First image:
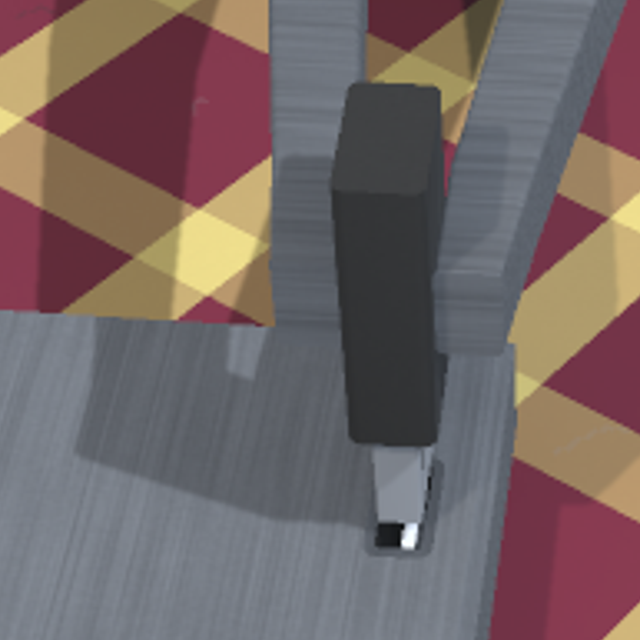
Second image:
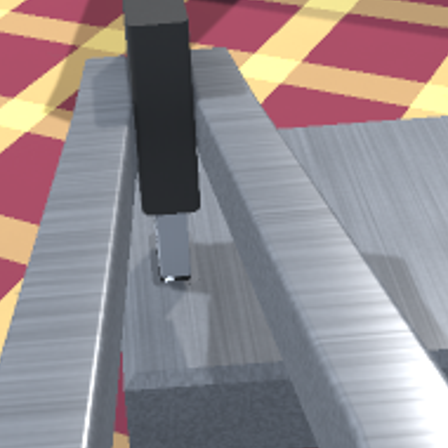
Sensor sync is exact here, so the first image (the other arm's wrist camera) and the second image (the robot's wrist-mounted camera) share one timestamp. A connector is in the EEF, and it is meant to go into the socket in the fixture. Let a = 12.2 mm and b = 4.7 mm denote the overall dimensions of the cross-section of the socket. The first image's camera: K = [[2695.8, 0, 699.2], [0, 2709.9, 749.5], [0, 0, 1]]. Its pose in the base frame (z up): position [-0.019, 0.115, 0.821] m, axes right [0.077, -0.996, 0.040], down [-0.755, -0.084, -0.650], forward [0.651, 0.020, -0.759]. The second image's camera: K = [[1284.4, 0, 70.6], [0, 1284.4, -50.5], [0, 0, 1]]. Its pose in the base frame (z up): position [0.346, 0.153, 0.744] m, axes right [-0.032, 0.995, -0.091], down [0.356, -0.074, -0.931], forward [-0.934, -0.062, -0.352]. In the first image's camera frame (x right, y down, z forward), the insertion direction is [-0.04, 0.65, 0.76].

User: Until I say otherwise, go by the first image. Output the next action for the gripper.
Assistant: Move the connector 2 mm to the near side. Then push it straight in.
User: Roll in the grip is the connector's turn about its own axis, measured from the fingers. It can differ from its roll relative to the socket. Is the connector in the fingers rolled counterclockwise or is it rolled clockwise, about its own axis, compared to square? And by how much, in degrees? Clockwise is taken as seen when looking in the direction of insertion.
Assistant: 0°
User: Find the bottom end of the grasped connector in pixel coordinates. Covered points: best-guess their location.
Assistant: (405, 482)
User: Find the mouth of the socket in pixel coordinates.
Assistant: (404, 506)
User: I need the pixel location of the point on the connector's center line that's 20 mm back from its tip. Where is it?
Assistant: (397, 330)
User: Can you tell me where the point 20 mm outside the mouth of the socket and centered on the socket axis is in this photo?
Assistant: (395, 355)
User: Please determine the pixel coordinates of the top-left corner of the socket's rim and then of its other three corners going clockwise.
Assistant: (388, 463), (434, 466), (420, 550), (373, 547)
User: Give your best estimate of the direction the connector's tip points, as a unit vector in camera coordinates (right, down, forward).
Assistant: [-0.04, 0.65, 0.76]
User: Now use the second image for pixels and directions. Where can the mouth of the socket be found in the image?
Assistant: (173, 257)
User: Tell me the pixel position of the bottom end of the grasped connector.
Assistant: (172, 254)
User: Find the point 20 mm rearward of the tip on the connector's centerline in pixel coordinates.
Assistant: (164, 140)
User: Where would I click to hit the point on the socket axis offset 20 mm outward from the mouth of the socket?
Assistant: (164, 144)
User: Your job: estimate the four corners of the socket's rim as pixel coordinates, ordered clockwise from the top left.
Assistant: (155, 236), (184, 234), (191, 280), (160, 282)
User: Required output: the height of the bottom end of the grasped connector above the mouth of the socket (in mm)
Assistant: 2
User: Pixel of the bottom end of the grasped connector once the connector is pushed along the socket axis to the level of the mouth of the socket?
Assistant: (173, 264)
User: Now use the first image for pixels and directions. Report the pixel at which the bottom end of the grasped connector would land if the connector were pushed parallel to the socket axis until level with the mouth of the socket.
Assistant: (406, 494)
